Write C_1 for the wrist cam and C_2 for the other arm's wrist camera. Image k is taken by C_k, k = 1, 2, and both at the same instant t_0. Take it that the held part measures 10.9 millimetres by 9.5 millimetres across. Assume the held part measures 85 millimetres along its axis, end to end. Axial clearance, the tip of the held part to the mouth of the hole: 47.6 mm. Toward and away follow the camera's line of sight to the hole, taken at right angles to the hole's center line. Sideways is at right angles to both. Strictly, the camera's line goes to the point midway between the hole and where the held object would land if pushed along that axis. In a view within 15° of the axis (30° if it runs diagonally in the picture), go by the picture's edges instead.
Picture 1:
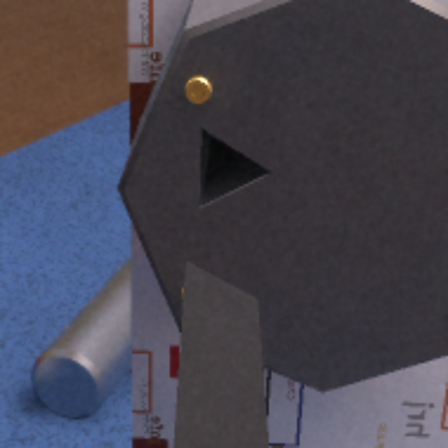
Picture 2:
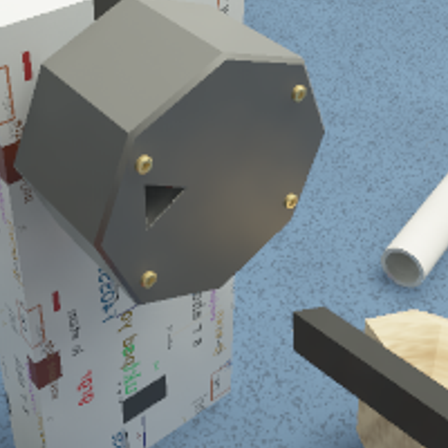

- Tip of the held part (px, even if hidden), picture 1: (210, 297)
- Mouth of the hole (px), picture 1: (223, 170)
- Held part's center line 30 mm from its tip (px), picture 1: (209, 395)
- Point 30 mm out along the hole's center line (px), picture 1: (213, 242)
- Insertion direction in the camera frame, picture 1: [0.04, -0.54, 0.84]
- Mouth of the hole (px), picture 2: (159, 201)
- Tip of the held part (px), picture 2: (301, 321)
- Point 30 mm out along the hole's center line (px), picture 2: (242, 272)
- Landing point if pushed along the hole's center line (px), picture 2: (161, 201)
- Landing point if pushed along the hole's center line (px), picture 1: (227, 173)
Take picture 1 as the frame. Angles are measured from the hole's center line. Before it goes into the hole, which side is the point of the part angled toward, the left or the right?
It's angled toward the left.
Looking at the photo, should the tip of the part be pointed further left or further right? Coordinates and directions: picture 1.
It should be pointed further right.
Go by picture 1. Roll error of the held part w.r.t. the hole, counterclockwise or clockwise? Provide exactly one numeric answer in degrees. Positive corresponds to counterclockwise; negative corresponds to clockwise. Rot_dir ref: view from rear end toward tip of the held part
2
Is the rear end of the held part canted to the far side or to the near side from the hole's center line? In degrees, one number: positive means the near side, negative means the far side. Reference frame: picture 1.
5
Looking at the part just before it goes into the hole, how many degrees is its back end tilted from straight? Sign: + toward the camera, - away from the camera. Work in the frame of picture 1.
+5°
